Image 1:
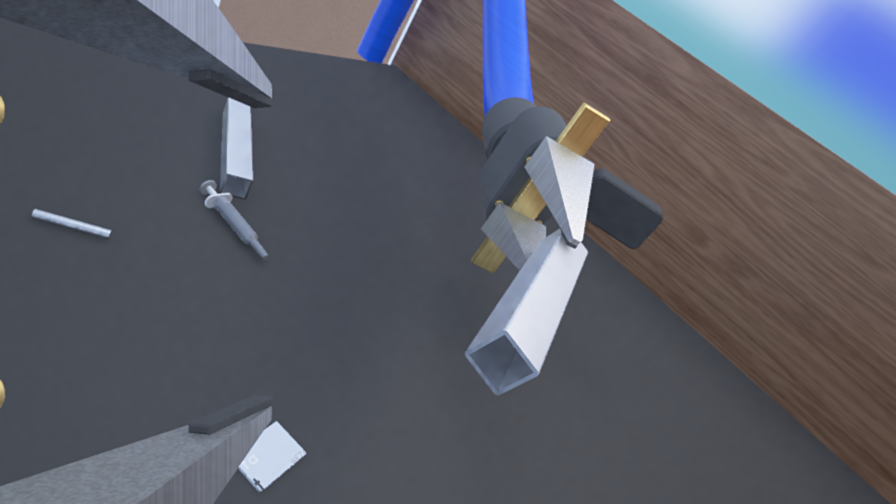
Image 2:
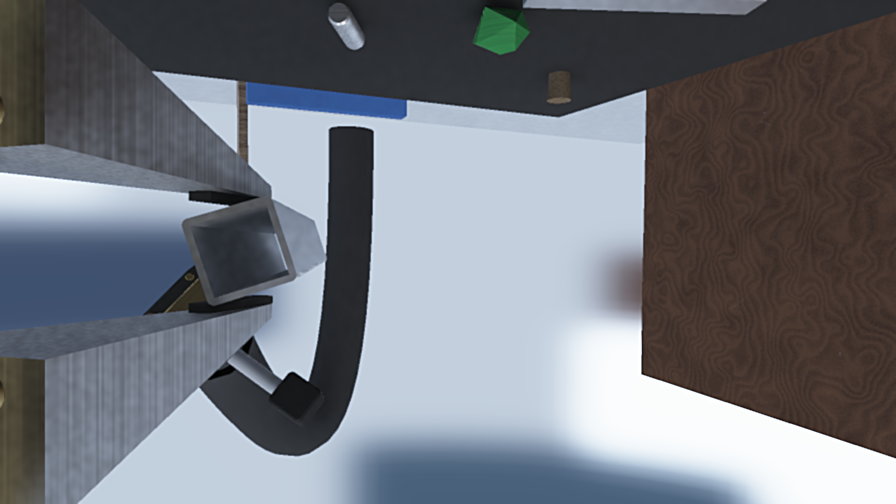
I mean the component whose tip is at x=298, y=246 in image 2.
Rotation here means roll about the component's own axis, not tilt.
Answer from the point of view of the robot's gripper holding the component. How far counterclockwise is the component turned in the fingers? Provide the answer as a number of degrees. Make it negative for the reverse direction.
18
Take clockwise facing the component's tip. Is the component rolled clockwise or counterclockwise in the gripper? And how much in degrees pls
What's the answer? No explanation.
Clockwise, 18 deg
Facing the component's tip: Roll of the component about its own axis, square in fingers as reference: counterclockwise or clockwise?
Clockwise
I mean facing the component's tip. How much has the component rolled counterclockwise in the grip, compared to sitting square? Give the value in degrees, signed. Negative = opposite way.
-18
